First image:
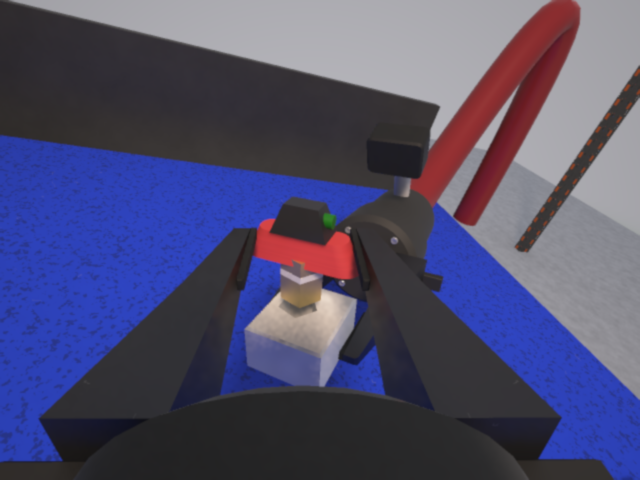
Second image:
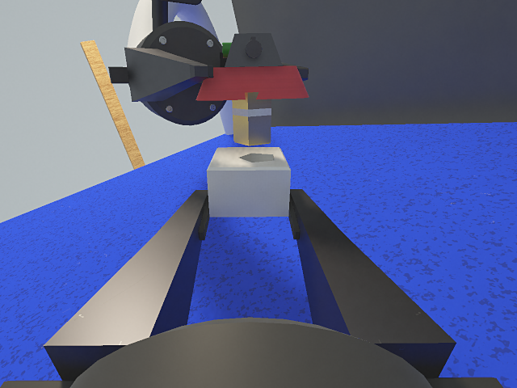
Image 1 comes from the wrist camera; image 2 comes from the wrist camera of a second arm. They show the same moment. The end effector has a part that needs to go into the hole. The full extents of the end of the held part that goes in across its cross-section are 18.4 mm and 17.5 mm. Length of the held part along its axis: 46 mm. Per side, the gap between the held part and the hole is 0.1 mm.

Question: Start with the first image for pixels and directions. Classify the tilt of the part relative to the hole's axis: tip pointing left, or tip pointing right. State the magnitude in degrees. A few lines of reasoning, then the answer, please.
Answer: Tip at [301, 295]
30 mm back along its center line: [303, 238]
If it were straight, that would be at [302, 238]
The difference has a component of 1.3 px right
At about 2.37 px/mm, that's 1.3 / 2.37 = 0.5 mm
Its rear end leans asin(0.5 / 30) = 1° that way, so its tip points left
=> 1° left

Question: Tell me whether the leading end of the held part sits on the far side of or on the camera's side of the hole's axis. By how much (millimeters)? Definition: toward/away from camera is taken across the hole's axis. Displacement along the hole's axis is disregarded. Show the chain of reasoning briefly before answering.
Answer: The first image: tip at [301, 295], hole at [298, 304]
The second image: tip at [253, 141], hole at [257, 157]
Let g be the gap along the axis, d the offset away from the first image's camera, and s the offset to the right in the first image
s ≈ 1.1 mm
In the first image it looks 4.2 mm out along the axis: 0.78 g + 0.62 d = 4.2
In the second image it looks 7.6 mm out along the axis: 0.97 g - 0.22 d - 0.12 s = 7.6
Solving: g = 7.4 mm, d = -2.5 mm
=> 2.5 mm to the camera's side

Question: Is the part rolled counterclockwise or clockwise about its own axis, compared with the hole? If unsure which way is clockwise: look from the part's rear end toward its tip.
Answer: counterclockwise
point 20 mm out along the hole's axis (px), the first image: [299, 269]
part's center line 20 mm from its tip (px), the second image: [252, 98]
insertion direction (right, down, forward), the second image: [0.01, 0.92, 0.38]
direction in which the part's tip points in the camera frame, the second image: [0.02, 0.92, 0.39]
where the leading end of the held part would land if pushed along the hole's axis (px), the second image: [253, 156]
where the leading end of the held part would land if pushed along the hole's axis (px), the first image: [300, 308]
